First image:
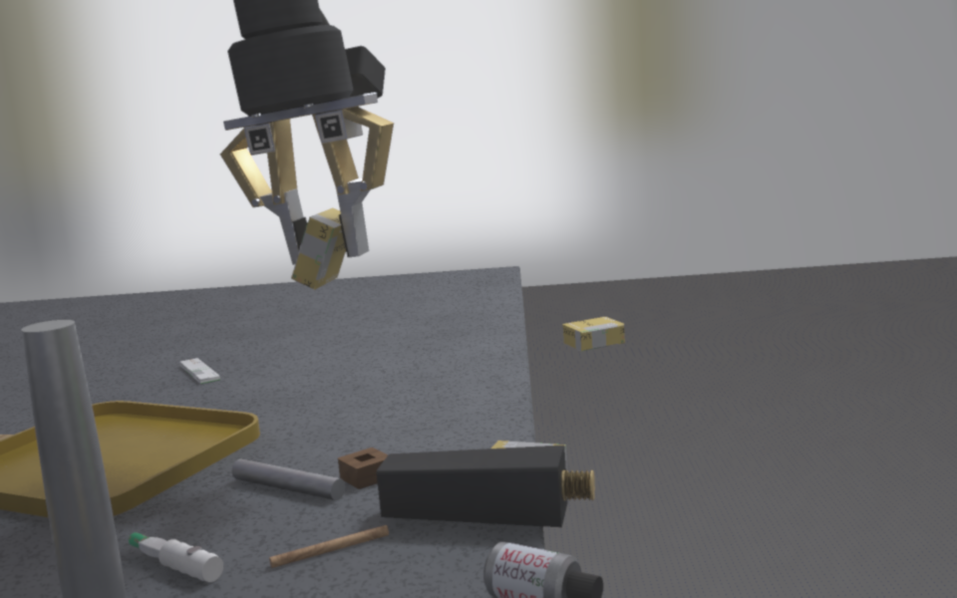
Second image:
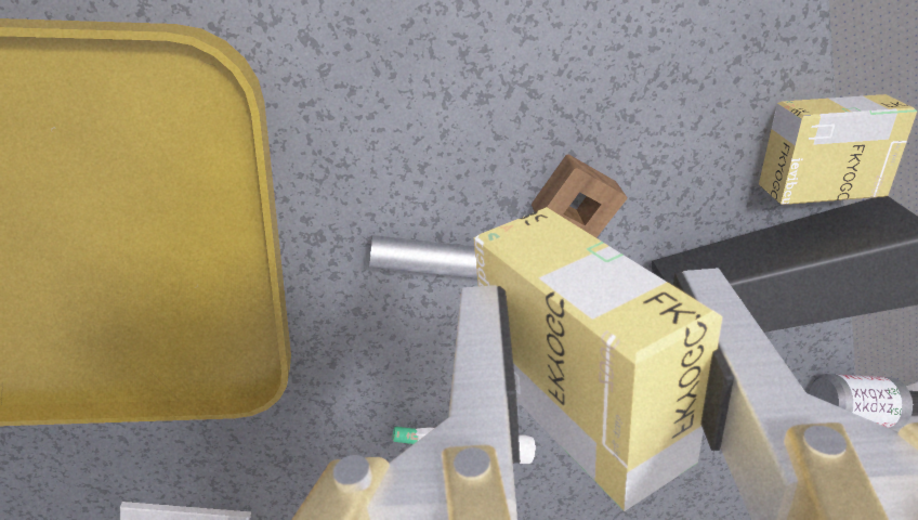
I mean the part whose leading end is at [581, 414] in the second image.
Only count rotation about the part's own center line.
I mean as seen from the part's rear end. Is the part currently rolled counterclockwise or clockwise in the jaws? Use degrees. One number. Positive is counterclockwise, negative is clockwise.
31

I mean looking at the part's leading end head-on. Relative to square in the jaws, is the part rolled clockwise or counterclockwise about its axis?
Clockwise

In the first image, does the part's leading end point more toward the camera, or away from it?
Toward
